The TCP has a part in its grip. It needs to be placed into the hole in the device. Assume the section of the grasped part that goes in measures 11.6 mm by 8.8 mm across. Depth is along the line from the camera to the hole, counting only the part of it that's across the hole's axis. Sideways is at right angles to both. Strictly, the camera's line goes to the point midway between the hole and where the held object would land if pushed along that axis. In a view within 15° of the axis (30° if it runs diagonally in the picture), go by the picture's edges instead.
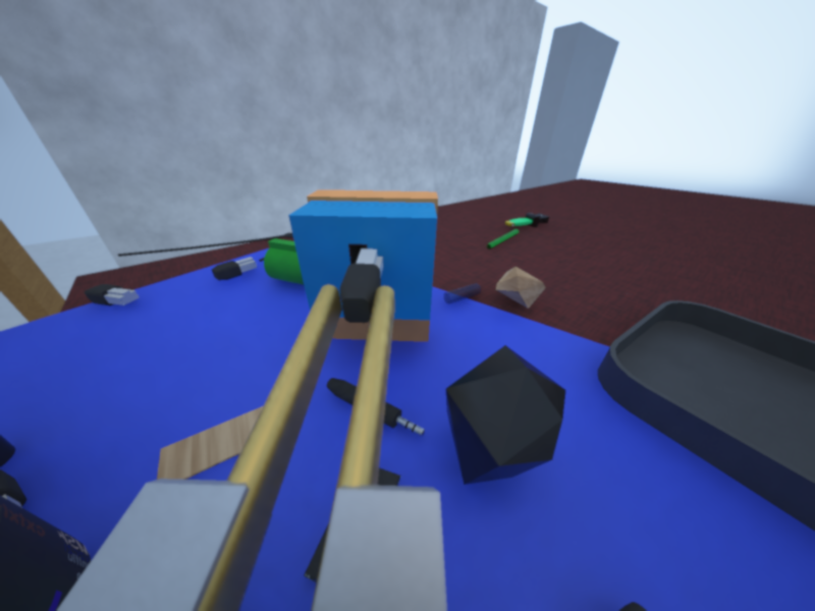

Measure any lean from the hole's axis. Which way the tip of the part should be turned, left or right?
It should be turned to the right.
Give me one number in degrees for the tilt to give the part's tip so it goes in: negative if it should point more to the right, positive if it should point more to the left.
-2.8°
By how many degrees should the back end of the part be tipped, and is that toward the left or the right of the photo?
2.8°, toward the left.
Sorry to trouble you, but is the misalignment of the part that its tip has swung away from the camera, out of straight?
No
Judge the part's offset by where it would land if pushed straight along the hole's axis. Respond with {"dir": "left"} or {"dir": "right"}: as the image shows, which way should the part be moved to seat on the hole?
{"dir": "left"}
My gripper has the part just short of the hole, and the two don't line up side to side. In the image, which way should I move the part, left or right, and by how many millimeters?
Left, 4.8 mm
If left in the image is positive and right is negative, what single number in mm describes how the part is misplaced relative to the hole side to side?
-4.8 mm
